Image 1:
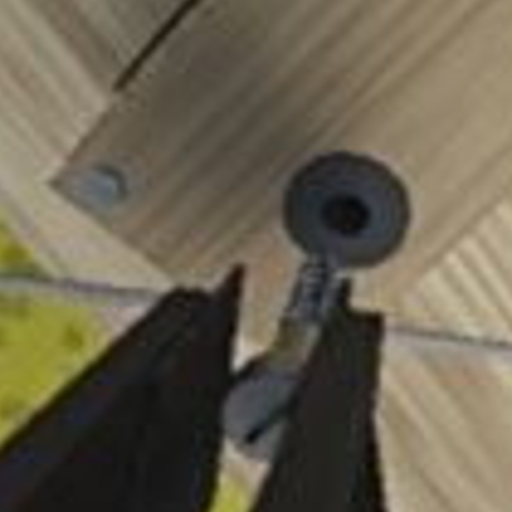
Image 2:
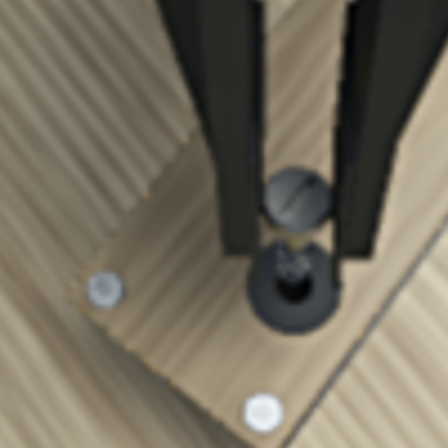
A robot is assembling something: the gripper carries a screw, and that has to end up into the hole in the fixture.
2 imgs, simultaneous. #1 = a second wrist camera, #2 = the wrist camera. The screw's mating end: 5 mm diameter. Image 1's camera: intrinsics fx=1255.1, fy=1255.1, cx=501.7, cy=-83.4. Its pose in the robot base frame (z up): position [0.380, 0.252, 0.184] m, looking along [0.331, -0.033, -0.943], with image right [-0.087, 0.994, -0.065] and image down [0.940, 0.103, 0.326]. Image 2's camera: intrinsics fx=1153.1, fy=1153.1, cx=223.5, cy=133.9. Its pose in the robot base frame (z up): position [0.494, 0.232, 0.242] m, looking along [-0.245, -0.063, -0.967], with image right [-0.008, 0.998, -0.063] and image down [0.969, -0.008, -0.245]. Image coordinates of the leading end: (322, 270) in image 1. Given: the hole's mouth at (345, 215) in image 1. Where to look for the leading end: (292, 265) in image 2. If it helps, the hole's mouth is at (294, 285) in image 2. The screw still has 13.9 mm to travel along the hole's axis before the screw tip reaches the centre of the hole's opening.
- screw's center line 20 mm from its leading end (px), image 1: (290, 359)
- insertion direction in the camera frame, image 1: [0.07, -0.33, 0.94]
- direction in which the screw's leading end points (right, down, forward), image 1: [0.02, -0.17, 0.98]
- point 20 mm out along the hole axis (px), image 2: (293, 269)
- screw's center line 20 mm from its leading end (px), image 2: (295, 224)
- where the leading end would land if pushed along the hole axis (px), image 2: (292, 277)
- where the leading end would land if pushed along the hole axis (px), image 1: (344, 206)

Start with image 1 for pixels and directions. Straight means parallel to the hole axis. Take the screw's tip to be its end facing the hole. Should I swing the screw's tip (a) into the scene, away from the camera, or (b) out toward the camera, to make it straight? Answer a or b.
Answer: b

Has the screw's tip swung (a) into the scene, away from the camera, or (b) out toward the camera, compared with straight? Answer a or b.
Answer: a

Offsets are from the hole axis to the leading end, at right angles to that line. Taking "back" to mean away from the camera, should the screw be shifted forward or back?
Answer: back

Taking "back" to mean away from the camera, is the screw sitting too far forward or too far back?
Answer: too far forward

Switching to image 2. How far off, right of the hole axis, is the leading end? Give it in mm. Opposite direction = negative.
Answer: -0.2

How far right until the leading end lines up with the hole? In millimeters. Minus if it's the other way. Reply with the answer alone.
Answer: 0.2
